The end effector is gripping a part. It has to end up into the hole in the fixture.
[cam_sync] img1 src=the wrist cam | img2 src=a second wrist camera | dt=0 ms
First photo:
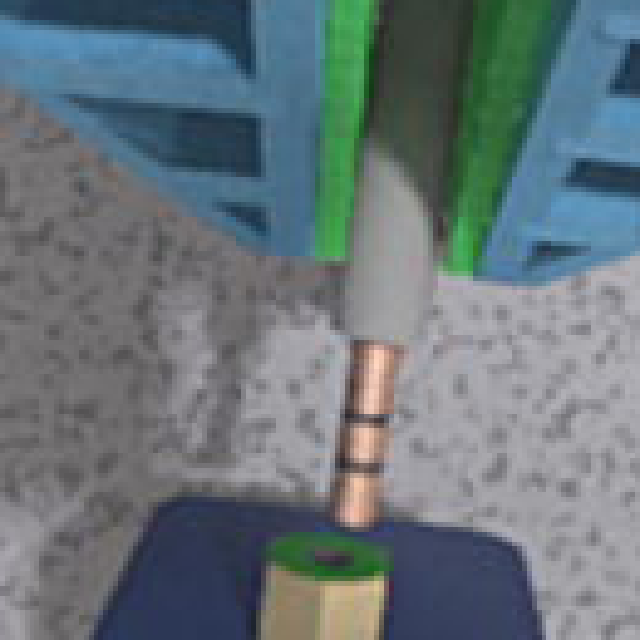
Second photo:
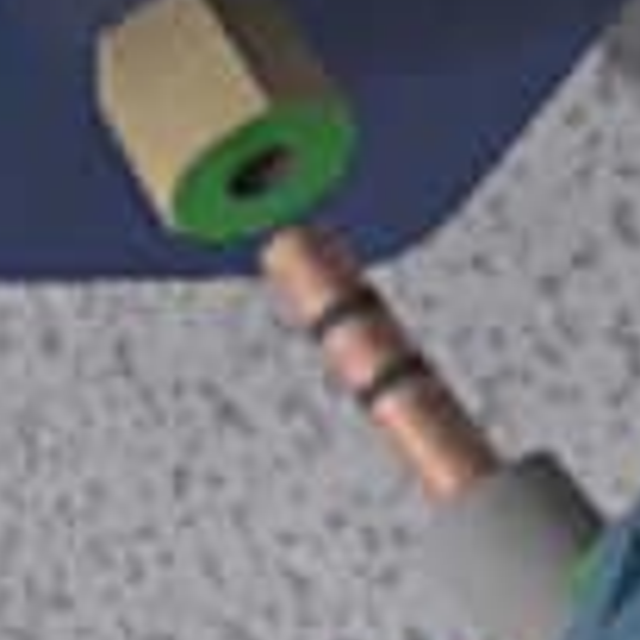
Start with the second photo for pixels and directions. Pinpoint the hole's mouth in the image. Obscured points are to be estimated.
[262, 172]

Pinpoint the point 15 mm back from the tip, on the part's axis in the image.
[498, 517]

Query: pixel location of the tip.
[289, 236]

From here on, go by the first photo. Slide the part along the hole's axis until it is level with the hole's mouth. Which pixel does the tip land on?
[344, 556]

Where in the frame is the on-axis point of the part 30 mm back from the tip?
[412, 107]

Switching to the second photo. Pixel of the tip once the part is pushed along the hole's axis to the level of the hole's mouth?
[259, 190]

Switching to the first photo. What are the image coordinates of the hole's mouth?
[327, 557]

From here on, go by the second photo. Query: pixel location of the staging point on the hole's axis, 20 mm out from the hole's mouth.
[532, 550]

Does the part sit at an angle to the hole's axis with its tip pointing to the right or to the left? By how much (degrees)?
left, 1°

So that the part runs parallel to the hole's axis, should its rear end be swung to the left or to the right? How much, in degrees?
left, 1°

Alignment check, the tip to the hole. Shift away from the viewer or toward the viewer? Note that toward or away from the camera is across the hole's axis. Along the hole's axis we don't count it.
toward

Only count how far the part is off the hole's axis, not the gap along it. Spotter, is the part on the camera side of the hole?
No

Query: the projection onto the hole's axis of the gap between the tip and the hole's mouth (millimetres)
2.6 mm

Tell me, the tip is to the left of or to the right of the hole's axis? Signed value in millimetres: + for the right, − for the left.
-0.5

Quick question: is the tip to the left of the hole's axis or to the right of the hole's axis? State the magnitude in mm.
left, 0.5 mm

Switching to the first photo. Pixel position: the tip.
[349, 523]

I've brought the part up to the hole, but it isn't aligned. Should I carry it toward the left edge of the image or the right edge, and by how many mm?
The left edge, 1.2 mm

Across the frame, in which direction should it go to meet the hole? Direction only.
left
